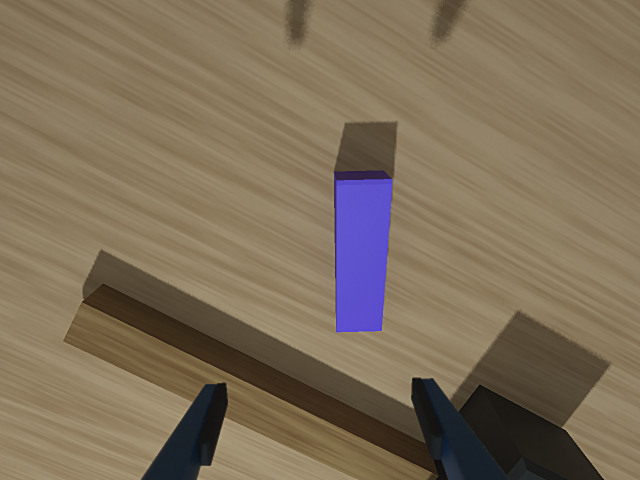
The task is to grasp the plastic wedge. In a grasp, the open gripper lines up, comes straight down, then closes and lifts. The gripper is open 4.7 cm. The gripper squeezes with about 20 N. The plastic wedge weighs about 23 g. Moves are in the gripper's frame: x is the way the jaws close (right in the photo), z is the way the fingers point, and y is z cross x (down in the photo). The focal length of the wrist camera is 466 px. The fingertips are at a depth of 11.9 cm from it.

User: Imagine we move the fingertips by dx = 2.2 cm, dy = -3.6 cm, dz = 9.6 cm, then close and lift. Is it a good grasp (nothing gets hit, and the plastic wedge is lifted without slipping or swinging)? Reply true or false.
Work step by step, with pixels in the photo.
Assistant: Open fingertips: (310, 185) and (419, 183)
Their height above the table: 1.1 cm
Way in: clear.
The fingers overlap it by 1.4 cm from their tips.
Width at the pads: 2.2 cm
Once gripped, the pads press on it head-on.
Weight: about 23 g
Center of mass: (360, 238), 2.5 cm horizontally from the middle of where it's gripped
The pads can hold that.
Answer: true

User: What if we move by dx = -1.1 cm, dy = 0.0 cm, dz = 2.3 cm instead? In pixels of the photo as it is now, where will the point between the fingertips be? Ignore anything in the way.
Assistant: (280, 346)

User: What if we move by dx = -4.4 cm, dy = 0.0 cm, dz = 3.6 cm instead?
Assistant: (185, 328)

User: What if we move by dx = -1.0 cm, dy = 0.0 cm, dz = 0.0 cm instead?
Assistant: (280, 391)

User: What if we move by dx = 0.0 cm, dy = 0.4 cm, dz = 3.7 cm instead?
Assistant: (318, 334)
